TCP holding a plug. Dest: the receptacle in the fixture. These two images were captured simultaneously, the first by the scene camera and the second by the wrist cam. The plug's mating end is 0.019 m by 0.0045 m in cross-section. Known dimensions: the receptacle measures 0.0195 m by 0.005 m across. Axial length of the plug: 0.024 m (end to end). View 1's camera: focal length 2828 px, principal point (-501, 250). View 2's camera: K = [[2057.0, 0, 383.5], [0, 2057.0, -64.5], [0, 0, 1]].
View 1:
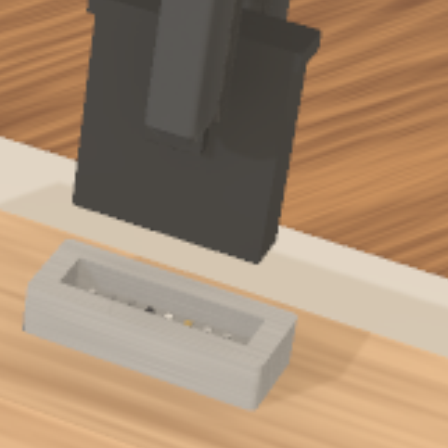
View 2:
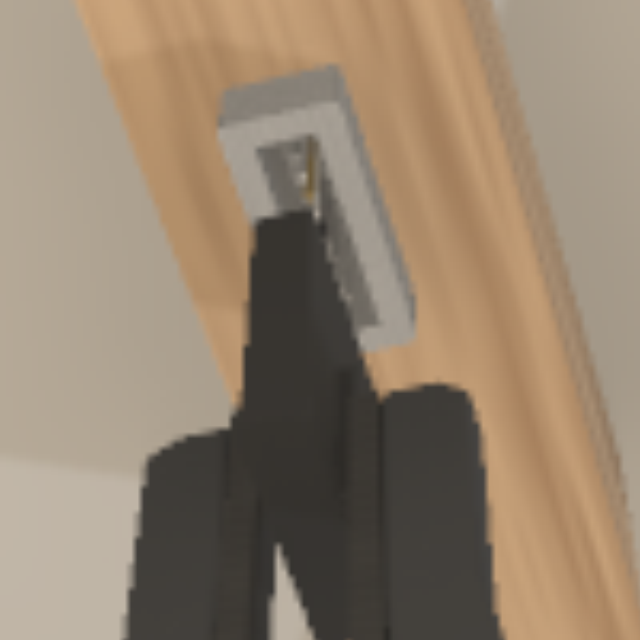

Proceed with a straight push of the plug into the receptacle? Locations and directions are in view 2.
Yes. It's lined up and straight, so slide it straight in.
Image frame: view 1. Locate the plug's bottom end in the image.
(172, 224)
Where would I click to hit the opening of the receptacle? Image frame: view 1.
(161, 300)
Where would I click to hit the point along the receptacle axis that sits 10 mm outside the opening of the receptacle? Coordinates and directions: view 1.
(173, 216)
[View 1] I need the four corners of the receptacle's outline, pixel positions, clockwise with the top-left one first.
(79, 257), (265, 319), (246, 345), (59, 281)
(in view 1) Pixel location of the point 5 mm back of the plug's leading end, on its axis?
(178, 181)
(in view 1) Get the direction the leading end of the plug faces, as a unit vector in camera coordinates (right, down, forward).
[0.02, 0.82, 0.58]
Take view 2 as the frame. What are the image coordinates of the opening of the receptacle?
(319, 238)
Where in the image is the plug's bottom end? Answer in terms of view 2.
(317, 309)
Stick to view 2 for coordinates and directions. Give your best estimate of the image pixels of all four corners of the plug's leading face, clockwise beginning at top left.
(253, 217), (312, 204), (378, 396), (323, 408)
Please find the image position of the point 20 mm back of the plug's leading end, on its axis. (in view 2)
(313, 495)
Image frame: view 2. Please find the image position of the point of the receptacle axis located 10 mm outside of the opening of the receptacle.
(317, 317)
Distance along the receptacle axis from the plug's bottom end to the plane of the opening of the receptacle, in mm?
9 mm
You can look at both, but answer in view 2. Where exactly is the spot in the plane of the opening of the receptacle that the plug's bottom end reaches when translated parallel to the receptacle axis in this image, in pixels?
(319, 238)
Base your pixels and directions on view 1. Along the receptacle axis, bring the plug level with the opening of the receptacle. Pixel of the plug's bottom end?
(161, 300)
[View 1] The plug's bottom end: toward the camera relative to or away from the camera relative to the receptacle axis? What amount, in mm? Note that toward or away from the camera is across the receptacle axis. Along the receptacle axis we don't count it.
0 mm
